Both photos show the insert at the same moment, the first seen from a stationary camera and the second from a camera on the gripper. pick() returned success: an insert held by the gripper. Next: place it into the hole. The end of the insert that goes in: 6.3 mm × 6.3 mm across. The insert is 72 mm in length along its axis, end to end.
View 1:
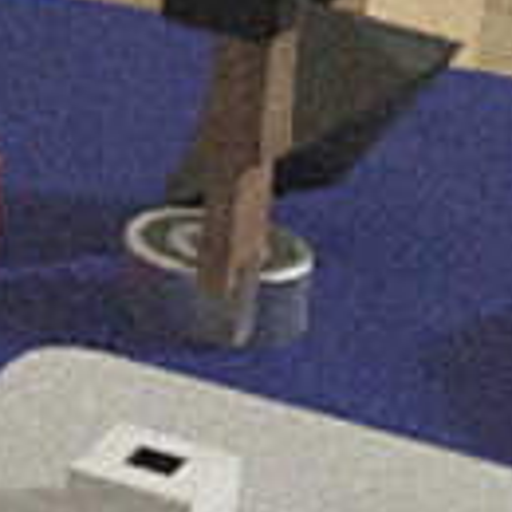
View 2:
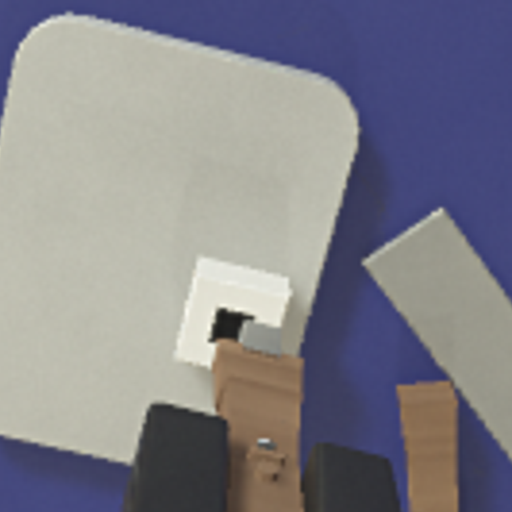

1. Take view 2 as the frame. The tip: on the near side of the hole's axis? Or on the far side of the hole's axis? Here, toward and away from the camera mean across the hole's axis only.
near side
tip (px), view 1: (221, 337)
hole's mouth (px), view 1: (155, 460)
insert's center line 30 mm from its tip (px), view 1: (246, 123)
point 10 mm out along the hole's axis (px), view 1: (163, 393)
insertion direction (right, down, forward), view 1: [-0.08, 0.97, 0.22]
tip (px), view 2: (257, 339)
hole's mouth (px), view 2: (231, 328)
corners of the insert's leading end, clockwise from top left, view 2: (244, 318), (280, 327), (270, 359), (235, 351)
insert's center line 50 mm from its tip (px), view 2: (257, 493)
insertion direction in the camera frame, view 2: [0.00, -0.30, 0.95]
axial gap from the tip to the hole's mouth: 0.021 m
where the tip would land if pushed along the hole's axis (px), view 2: (257, 292)
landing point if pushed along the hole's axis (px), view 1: (204, 485)
